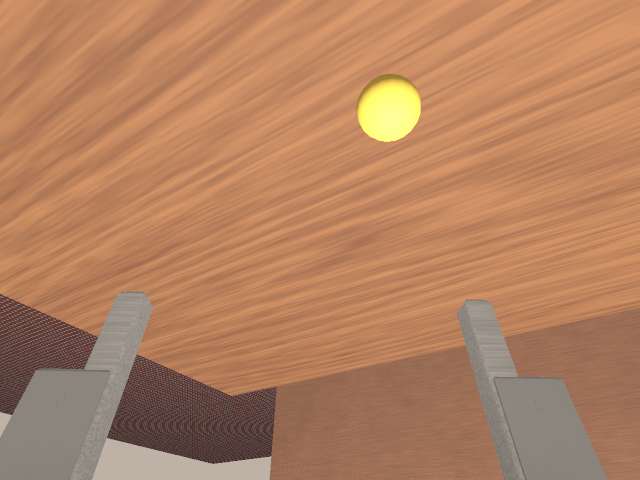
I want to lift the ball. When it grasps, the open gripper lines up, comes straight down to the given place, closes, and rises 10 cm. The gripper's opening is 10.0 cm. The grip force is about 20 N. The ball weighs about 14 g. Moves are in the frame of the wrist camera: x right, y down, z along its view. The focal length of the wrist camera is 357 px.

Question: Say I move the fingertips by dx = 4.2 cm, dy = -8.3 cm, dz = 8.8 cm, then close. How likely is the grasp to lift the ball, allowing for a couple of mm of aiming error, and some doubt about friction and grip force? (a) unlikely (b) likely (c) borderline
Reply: c

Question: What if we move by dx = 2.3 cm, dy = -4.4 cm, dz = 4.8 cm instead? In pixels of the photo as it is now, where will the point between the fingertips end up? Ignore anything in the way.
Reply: [360, 187]

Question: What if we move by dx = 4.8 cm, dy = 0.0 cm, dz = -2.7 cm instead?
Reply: [495, 318]

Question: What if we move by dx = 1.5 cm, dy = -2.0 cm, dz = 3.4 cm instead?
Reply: [345, 239]

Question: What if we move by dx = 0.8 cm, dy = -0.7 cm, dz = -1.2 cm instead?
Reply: [333, 283]

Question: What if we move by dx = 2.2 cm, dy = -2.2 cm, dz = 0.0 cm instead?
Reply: [374, 233]

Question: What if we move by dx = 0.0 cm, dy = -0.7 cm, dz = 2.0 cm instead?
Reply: [309, 273]

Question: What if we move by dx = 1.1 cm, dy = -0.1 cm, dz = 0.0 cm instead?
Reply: [340, 297]
